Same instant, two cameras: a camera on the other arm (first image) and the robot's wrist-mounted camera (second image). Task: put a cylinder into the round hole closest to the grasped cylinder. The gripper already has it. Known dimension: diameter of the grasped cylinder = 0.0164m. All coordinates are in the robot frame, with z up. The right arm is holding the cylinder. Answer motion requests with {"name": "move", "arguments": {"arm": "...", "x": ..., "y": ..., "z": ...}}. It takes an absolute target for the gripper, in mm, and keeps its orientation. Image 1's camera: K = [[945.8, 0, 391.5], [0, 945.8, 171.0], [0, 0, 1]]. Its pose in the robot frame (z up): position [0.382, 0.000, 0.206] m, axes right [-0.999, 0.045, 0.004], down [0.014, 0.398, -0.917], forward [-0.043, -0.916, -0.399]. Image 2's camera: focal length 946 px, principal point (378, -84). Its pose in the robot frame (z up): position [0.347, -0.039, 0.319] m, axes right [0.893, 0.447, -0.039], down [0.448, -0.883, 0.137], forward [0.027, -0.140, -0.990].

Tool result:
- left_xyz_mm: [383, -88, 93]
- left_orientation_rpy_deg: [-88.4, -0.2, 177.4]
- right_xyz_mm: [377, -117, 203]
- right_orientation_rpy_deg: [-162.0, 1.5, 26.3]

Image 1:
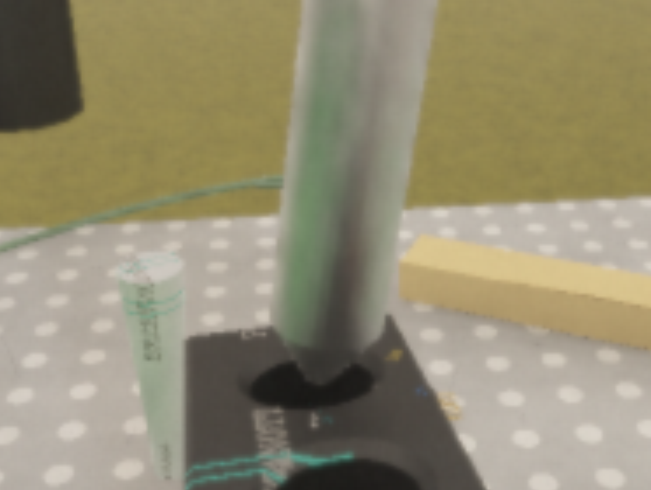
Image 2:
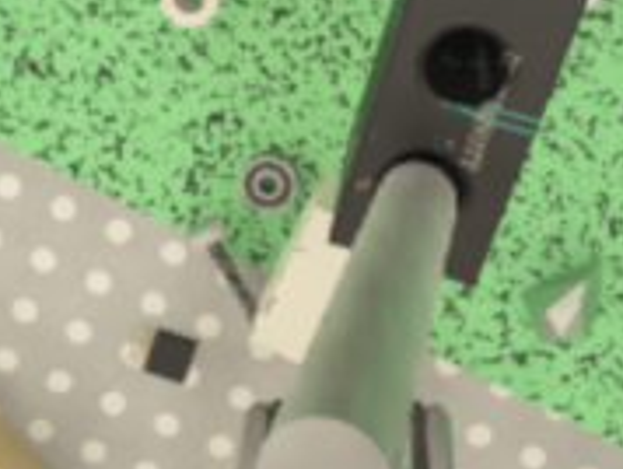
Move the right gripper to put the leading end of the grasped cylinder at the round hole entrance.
{"name": "move", "arguments": {"arm": "right", "x": 378, "y": -119, "z": 202}}
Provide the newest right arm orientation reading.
[-162.0, 1.5, 26.3]
